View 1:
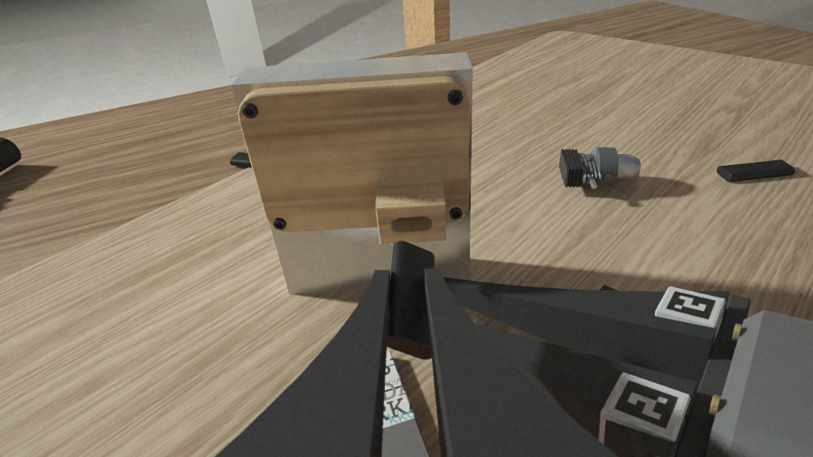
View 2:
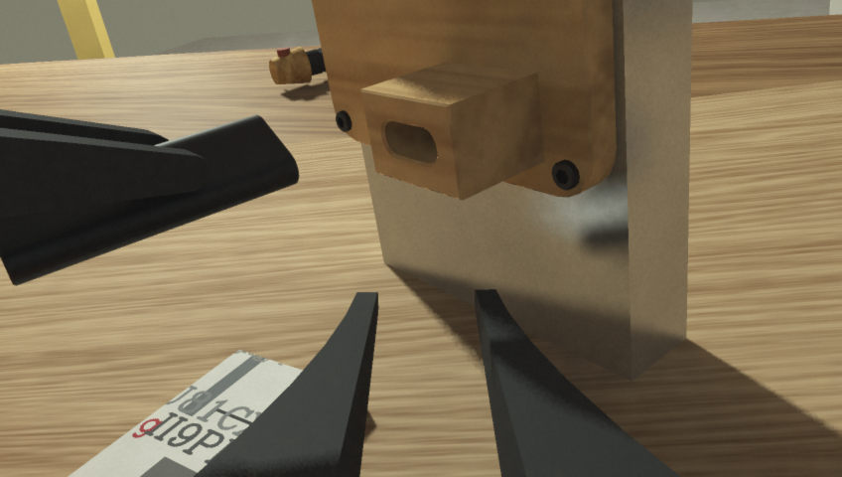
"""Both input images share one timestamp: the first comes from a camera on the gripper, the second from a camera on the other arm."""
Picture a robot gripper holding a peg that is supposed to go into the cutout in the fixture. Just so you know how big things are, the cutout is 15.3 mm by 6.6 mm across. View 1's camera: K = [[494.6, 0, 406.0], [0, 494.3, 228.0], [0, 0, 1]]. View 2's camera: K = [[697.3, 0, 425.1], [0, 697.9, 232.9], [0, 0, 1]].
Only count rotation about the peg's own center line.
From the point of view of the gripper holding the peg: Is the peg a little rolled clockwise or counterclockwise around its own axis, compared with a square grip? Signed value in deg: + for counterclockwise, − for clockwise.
-27
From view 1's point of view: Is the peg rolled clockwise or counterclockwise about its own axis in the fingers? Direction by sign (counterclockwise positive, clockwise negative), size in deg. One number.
-27
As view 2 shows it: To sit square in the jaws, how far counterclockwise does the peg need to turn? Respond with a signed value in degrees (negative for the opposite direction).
27
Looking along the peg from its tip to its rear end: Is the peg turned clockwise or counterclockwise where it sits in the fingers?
counterclockwise
